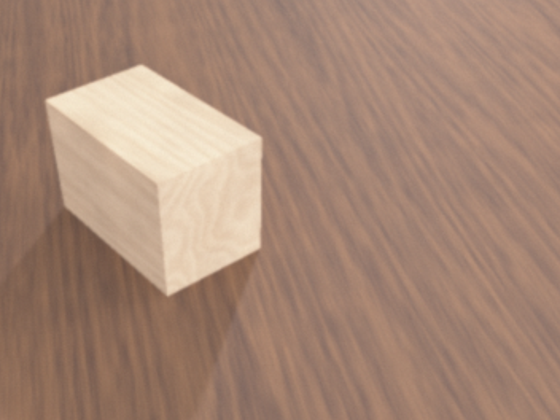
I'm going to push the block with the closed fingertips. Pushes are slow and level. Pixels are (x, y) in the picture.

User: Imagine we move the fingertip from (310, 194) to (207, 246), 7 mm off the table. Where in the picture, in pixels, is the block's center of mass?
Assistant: (153, 174)

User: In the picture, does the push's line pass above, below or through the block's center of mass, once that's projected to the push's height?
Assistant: Below it

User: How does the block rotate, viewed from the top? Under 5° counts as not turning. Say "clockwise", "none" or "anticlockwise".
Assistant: clockwise
